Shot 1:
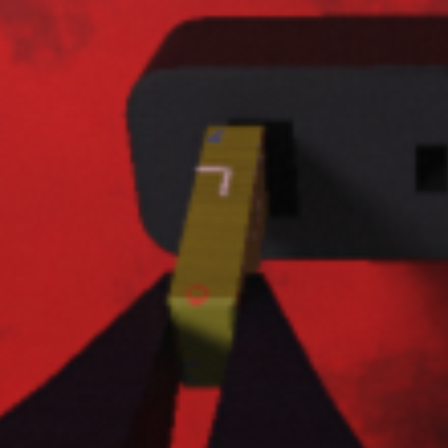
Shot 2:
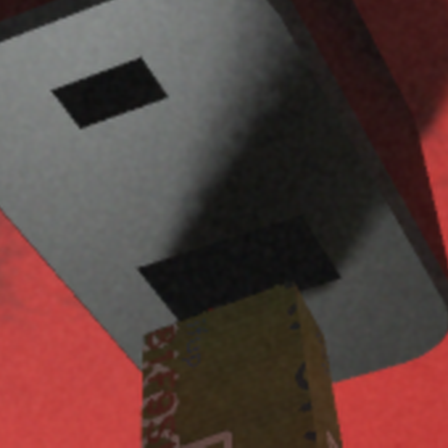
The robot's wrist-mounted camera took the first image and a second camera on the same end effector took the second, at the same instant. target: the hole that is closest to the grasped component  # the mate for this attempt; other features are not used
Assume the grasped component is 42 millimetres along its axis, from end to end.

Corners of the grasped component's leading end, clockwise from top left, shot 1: (214, 127), (257, 127), (261, 202), (220, 202)
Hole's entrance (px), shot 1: (264, 170)
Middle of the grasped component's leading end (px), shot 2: (234, 328)
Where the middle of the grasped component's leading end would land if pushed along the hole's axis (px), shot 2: (233, 300)

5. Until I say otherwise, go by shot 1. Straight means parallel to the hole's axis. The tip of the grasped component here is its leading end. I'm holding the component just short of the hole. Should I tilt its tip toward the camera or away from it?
Away from the camera.
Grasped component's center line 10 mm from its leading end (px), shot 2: (241, 431)
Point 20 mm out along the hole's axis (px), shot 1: (242, 236)

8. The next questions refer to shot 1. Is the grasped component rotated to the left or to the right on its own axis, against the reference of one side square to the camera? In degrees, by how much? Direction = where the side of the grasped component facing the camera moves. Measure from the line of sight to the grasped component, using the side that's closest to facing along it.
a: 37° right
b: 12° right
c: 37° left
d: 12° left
d
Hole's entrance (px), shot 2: (239, 273)
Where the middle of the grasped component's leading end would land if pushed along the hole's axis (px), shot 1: (241, 157)
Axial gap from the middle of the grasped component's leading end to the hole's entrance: 2.9 mm
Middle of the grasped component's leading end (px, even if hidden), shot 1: (238, 165)

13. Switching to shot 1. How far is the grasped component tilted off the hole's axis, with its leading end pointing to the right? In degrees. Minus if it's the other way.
-6
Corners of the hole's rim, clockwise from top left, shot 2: (135, 268), (301, 214), (342, 278), (183, 327)
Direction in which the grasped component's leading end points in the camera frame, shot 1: [0.00, -0.47, 0.88]

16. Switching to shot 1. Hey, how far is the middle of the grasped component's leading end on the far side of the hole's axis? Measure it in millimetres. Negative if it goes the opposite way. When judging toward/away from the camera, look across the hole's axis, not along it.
-0.8

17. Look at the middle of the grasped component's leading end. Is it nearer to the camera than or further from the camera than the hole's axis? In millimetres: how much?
Nearer, 0.8 mm
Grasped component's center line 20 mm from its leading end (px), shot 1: (224, 243)

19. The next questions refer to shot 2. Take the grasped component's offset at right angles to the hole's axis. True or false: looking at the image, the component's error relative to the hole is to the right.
False

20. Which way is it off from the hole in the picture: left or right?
Left

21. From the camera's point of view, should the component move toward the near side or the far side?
Toward the near side.

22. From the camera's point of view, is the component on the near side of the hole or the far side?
The far side.
